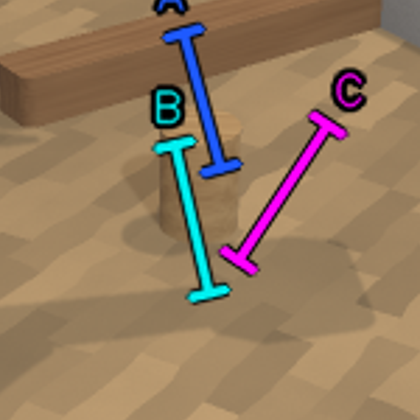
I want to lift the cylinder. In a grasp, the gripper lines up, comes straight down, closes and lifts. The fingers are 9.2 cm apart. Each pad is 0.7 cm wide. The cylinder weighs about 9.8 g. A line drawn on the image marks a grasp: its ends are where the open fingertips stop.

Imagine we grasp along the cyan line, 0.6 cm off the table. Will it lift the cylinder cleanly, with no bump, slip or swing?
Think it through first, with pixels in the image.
Open fingertips: [174, 144] and [208, 293]
Way in: clear.
The fingers overlap it by 2.8 cm from their tips.
Width at the pads: 2.4 cm
Once gripped, the pads press on it head-on.
Weight: about 9.8 g
Center of mass: [199, 175], 0.3 cm horizontally from the middle of where it's gripped
The pads can hold that.
Answer: Yes.
